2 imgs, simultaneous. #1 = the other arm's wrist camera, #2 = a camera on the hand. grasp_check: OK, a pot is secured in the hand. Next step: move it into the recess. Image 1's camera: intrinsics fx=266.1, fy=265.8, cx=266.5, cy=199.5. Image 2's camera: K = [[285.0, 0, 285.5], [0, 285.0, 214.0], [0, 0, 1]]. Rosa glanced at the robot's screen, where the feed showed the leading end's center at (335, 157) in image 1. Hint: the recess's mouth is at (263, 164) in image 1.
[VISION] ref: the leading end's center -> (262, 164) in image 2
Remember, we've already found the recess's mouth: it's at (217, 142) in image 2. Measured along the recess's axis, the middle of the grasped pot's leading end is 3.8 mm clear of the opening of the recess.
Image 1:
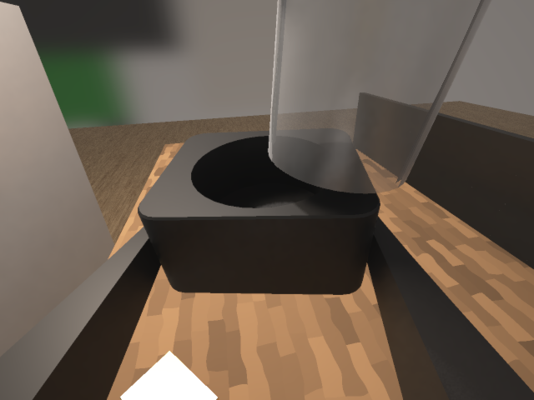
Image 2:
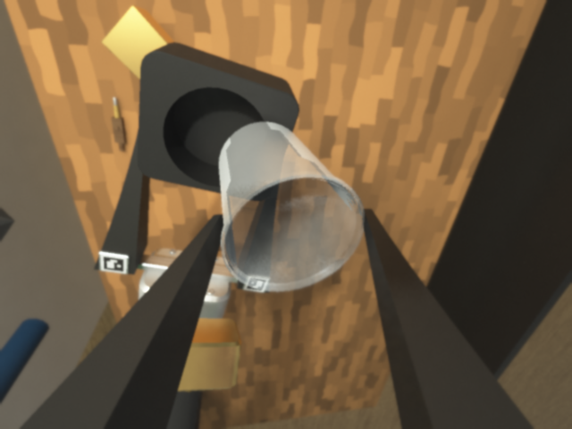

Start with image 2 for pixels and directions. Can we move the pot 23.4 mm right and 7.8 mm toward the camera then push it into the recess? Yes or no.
No. That move goes the wrong way. Swing the pot's tail end 9° left and 2° away from the camera, pivoting on its leading end. Move the pot 23.4 mm left and 7.8 mm toward the camera. Then push it straight in.
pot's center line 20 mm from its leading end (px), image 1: (351, 93)
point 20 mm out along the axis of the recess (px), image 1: (258, 107)
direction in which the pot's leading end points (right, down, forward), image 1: [-0.09, 0.83, 0.54]
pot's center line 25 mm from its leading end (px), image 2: (273, 189)
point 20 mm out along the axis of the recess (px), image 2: (213, 160)
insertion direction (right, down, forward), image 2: [-0.09, -0.59, 0.80]
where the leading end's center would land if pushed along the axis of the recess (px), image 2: (262, 161)
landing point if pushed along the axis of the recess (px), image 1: (334, 167)
